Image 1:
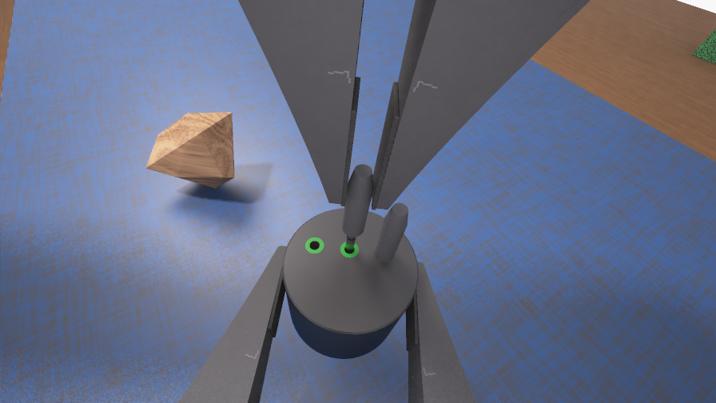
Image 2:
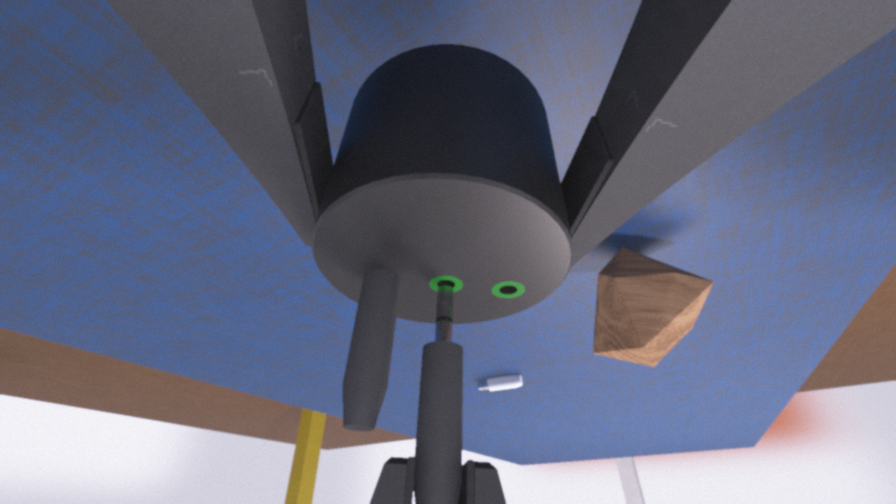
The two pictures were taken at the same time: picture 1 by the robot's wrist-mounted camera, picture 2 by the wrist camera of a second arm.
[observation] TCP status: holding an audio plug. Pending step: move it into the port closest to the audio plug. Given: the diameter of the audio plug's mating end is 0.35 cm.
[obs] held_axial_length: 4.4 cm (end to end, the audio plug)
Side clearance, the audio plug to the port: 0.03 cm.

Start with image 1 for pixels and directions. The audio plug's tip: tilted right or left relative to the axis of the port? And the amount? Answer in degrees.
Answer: 0 degrees

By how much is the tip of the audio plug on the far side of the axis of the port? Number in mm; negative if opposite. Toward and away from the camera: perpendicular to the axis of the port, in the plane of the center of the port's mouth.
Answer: +1.1

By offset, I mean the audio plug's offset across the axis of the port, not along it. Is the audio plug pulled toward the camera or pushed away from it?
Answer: pushed

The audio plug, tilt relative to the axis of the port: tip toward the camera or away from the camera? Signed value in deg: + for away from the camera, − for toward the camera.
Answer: 0

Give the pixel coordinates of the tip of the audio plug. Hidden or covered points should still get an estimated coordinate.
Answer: (349, 246)

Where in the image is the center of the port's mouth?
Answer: (349, 249)

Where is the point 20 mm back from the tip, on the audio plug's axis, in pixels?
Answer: (354, 218)

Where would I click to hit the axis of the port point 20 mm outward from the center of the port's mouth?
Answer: (354, 220)

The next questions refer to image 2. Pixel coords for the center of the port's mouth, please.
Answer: (446, 284)

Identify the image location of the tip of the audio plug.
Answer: (445, 287)

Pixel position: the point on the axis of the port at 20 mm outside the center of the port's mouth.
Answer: (442, 376)

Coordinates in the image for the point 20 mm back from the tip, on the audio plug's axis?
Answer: (441, 379)

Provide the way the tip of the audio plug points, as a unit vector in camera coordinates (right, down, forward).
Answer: [0.03, -0.81, 0.58]

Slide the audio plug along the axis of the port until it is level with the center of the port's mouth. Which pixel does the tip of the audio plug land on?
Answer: (445, 286)

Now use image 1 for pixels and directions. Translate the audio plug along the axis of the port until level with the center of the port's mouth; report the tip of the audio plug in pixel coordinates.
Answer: (349, 246)
